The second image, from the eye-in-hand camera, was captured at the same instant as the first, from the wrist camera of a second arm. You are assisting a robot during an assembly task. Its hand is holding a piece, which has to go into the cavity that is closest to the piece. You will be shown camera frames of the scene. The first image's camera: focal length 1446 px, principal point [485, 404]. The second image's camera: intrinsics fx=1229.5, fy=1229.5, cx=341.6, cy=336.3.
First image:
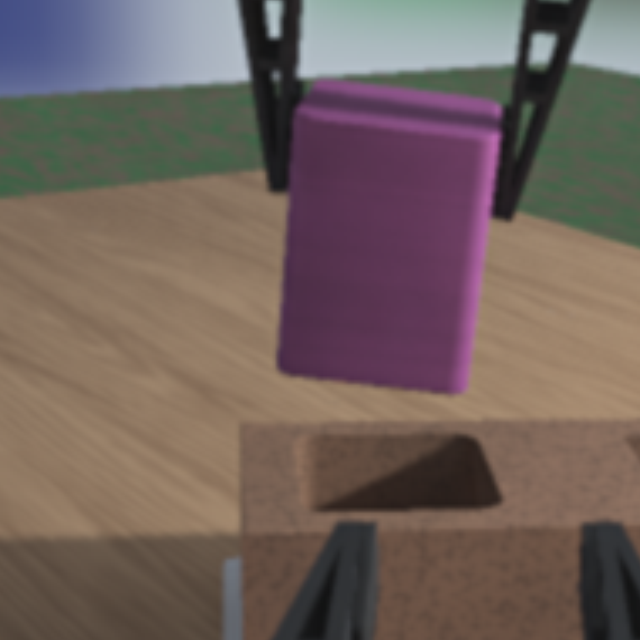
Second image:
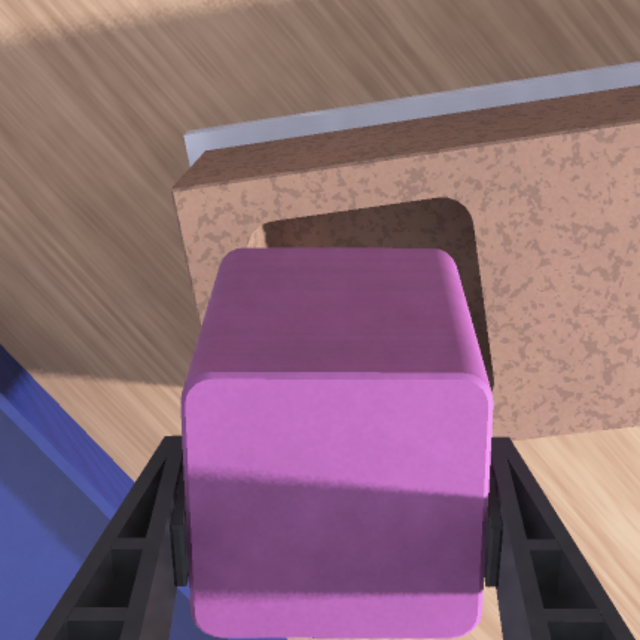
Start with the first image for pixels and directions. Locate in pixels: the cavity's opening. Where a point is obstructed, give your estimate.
[395, 470]

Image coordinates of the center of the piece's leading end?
[377, 353]

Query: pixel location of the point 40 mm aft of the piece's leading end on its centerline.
[397, 155]

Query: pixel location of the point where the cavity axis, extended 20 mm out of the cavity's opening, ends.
[398, 377]

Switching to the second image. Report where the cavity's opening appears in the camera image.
[372, 317]

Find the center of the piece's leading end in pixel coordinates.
[337, 357]

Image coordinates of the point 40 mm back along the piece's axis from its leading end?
[336, 476]

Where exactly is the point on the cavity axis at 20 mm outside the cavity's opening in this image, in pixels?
[366, 357]

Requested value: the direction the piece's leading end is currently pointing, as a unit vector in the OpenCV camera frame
[0.00, -0.37, 0.93]

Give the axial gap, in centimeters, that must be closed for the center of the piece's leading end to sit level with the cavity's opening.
2.44 cm

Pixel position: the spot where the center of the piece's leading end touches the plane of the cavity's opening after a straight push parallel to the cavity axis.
[347, 308]

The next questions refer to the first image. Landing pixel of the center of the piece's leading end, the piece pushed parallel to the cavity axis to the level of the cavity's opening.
[374, 466]

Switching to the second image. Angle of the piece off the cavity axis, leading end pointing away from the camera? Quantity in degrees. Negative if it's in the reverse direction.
-1

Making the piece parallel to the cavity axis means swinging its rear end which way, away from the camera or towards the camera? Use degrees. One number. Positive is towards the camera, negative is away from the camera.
+1

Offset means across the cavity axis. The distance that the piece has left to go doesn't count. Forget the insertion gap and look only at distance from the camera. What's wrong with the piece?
Too close to the camera.

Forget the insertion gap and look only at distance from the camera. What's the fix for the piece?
Move it away from the camera.

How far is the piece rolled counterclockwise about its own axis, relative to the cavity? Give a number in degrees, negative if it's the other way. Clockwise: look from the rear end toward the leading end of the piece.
-10

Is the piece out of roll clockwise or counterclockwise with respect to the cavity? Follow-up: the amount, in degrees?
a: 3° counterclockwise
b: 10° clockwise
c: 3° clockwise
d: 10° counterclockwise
b

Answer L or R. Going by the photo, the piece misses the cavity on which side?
L

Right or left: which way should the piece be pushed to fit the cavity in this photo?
It should be pushed to the right.

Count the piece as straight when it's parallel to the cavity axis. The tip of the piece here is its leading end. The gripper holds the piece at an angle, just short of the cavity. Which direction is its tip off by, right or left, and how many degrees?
Left, 4 degrees

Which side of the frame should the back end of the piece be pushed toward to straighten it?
Left
